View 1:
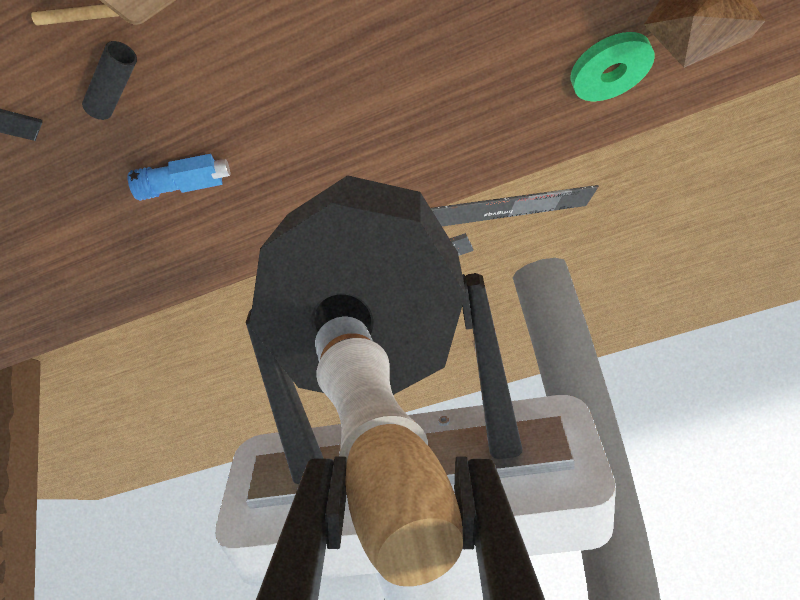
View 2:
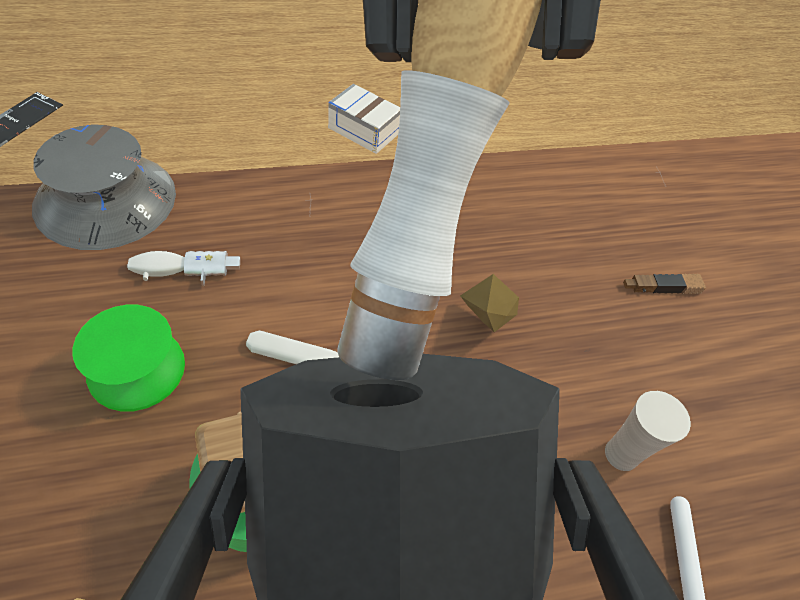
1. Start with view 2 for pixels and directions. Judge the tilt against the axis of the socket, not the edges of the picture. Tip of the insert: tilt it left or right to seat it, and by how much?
Right by 15°
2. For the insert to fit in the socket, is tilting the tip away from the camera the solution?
No
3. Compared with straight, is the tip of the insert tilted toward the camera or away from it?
The tip is tilted 6° away from the camera.
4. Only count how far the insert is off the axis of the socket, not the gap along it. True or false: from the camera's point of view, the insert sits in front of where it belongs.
True
